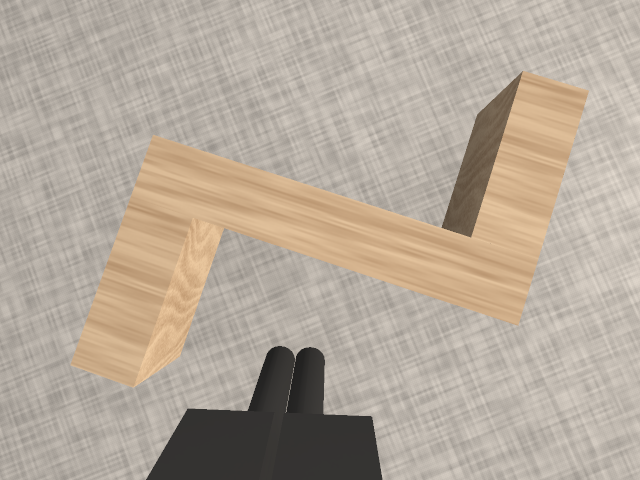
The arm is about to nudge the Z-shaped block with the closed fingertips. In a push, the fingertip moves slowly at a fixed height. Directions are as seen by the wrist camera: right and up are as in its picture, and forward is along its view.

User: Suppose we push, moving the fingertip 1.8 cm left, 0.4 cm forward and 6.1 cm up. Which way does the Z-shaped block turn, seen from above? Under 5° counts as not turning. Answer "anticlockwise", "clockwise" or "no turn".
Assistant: clockwise

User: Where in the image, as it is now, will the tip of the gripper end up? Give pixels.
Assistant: [244, 183]

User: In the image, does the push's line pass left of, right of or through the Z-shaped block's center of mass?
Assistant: Left of it
